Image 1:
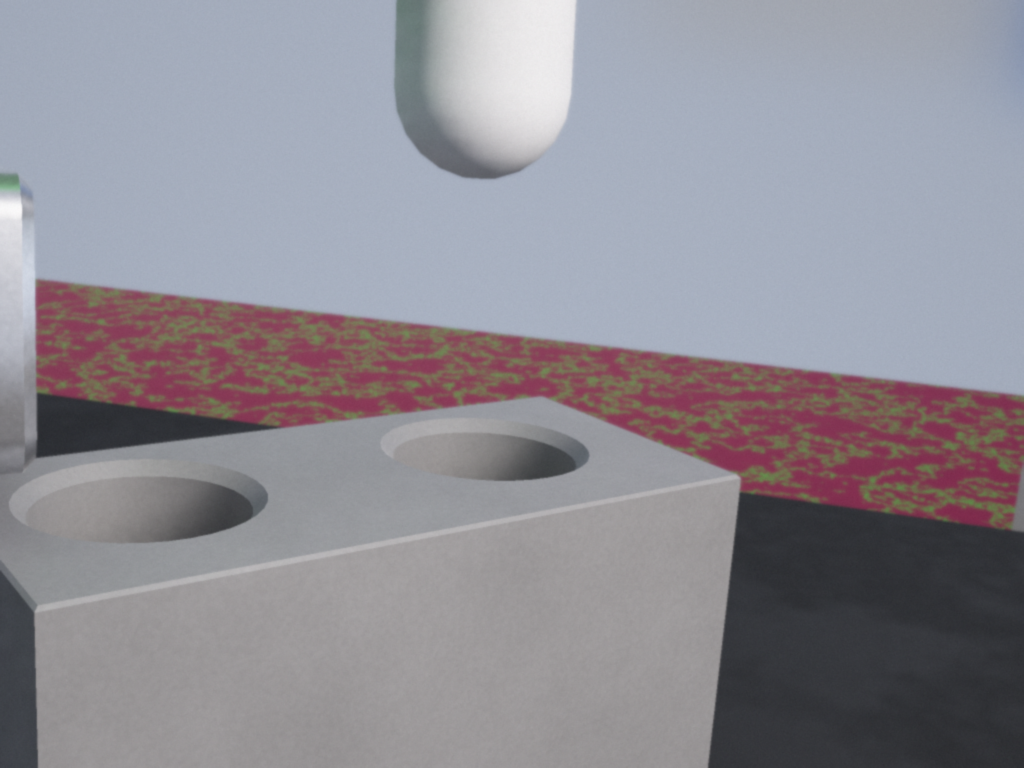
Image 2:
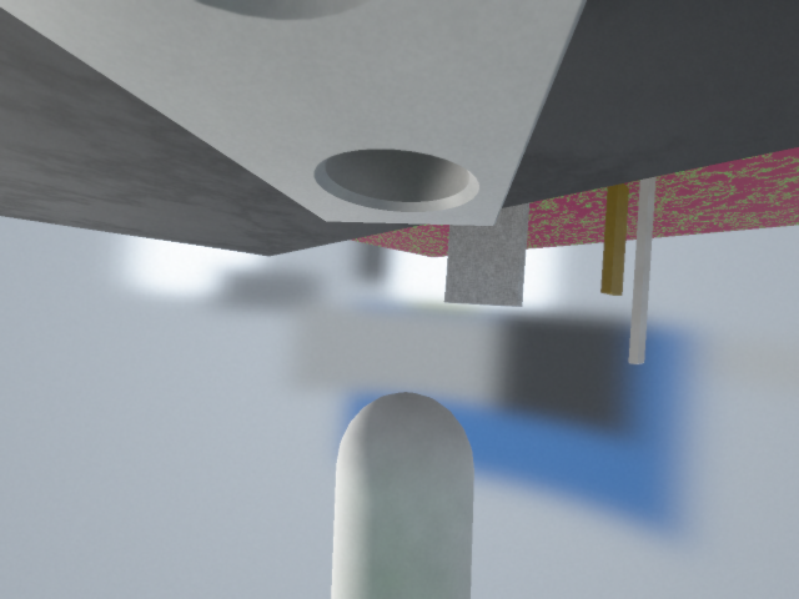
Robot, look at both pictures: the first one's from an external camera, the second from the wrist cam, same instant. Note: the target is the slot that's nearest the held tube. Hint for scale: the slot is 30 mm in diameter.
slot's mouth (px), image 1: (485, 447)
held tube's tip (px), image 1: (479, 177)
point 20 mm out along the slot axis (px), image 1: (492, 326)
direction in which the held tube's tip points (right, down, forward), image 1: [-0.04, 0.98, 0.21]
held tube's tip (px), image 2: (407, 395)
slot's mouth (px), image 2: (396, 188)
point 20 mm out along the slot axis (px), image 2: (389, 282)
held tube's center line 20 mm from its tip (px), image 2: (404, 494)
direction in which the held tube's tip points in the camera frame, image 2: [0.03, -1.00, 0.02]
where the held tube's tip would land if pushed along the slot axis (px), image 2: (423, 187)
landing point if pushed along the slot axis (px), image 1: (463, 438)
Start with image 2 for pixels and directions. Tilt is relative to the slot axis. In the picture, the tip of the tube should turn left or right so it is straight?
right
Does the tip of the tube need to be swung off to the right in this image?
Yes.
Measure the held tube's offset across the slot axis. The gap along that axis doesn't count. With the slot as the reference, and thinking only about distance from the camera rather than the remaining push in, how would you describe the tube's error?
Closer to the camera than the target
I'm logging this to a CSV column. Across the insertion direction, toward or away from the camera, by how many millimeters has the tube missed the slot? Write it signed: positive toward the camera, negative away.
1.5
